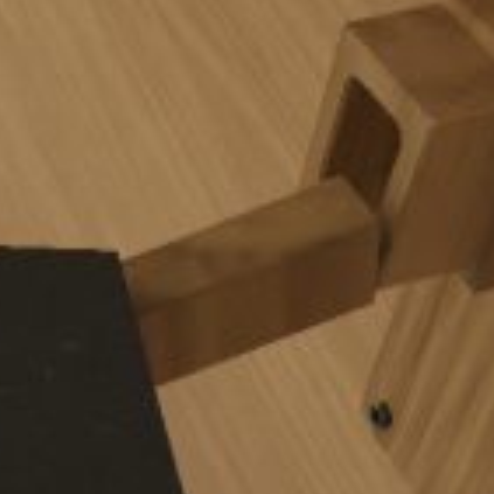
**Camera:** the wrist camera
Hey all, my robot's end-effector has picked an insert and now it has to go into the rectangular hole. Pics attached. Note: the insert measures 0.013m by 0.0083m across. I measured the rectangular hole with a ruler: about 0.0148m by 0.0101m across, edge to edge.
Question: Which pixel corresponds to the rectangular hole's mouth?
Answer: (357,159)

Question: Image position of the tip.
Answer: (357,239)

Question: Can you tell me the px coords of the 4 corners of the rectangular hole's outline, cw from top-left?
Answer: (350,74), (401,132), (364,243), (318,184)

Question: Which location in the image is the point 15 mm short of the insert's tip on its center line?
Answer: (224,291)

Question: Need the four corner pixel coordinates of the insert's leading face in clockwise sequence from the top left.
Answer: (339,171), (380,223), (374,305), (336,255)

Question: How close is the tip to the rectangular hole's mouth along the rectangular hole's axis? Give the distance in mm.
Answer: 1.6 mm

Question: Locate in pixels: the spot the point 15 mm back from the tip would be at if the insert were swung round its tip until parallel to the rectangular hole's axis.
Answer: (226,270)

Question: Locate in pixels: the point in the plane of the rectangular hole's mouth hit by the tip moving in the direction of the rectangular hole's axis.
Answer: (371,236)

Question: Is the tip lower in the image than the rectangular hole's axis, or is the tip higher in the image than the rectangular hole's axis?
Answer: lower

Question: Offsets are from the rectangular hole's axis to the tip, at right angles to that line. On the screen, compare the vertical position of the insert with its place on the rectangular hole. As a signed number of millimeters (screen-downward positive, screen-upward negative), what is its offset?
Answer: +8.2 mm

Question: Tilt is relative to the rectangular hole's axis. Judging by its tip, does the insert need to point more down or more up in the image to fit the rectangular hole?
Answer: down

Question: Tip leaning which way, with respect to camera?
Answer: Toward the camera.

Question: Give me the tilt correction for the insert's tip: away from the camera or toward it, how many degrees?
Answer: Away from the camera, 9.5°
